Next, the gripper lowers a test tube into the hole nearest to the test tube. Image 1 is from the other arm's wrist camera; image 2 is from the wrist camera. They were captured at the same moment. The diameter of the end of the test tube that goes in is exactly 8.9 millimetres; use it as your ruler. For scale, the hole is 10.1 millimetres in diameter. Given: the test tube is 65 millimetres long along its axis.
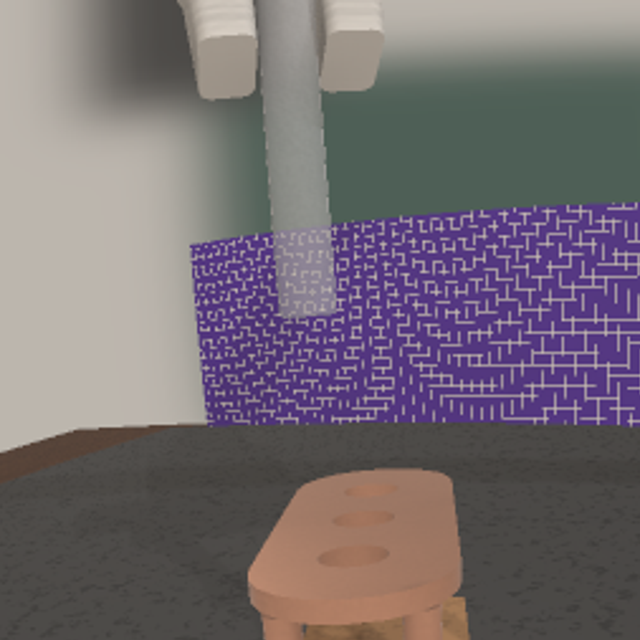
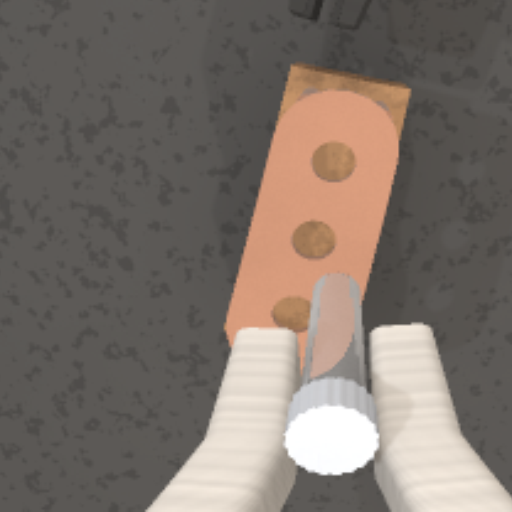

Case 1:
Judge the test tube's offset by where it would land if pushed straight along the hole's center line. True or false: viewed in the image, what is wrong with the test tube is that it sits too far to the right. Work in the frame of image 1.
False
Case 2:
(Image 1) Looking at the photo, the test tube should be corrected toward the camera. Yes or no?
Yes
